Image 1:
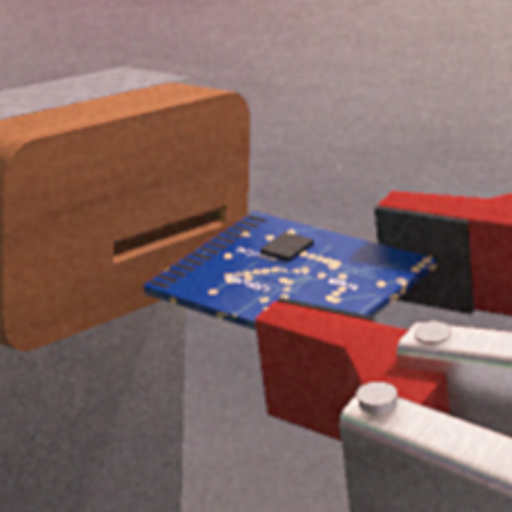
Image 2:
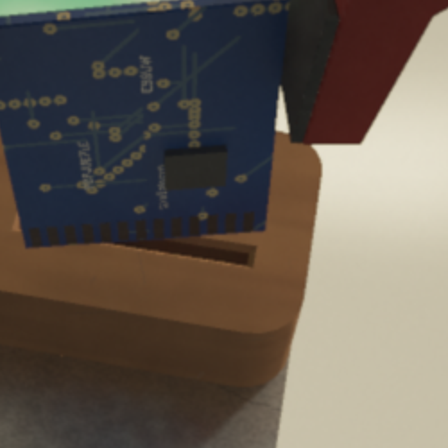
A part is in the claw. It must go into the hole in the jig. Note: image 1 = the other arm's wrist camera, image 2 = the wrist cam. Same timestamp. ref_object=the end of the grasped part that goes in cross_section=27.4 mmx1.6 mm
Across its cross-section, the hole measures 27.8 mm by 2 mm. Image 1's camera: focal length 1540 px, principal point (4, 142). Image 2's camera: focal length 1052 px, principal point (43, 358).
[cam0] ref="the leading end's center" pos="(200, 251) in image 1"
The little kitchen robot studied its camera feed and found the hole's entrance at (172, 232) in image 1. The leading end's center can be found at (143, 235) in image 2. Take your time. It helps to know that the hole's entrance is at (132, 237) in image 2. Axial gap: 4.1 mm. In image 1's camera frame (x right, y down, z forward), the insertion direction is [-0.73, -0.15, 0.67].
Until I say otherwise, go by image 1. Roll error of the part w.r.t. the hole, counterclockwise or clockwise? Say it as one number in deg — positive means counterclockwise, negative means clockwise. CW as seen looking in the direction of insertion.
14

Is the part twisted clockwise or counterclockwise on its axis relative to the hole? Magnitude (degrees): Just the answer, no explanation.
Counterclockwise, 14°

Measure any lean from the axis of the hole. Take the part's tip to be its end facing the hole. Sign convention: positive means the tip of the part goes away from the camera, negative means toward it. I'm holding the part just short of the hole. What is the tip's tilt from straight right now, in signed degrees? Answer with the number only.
3

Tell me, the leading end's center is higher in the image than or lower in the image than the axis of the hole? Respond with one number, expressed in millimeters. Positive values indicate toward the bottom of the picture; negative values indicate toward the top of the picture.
1.8

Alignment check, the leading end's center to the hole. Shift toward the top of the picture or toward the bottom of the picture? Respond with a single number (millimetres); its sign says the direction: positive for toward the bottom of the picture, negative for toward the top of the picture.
-1.8

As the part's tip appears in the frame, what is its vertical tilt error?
Tip tilted up

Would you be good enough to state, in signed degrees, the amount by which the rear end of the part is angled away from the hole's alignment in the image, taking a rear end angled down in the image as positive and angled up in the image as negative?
+2°

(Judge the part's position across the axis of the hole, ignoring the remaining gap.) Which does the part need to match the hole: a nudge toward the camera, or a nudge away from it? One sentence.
It needs a nudge toward the camera.

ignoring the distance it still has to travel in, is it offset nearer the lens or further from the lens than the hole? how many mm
further from the lens, 2.5 mm
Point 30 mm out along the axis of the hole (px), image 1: (339, 271)
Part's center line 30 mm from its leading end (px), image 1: (363, 299)
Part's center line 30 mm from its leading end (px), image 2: (131, 36)
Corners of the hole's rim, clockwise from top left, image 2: (22, 213), (250, 249), (247, 262), (18, 226)
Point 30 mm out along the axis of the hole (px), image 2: (137, 46)
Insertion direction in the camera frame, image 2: [0.06, 0.51, 0.86]
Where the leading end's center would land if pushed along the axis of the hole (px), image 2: (143, 257)
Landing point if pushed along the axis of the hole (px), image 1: (178, 246)
